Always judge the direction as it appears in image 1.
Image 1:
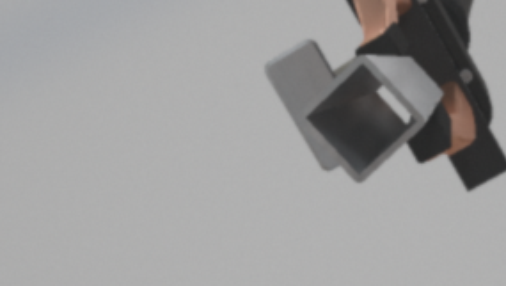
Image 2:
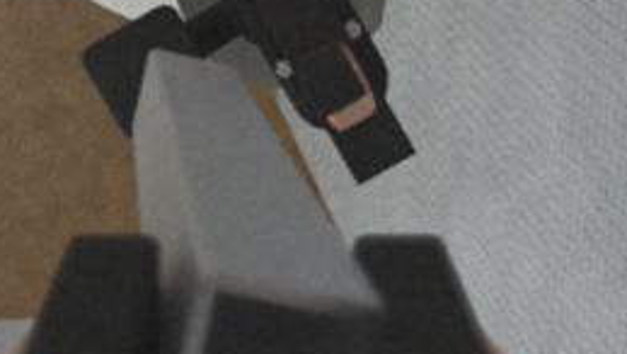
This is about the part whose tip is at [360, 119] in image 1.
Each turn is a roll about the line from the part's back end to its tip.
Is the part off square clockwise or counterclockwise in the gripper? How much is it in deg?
Counterclockwise, 13°
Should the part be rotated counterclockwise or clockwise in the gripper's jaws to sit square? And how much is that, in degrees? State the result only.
Clockwise, 13°
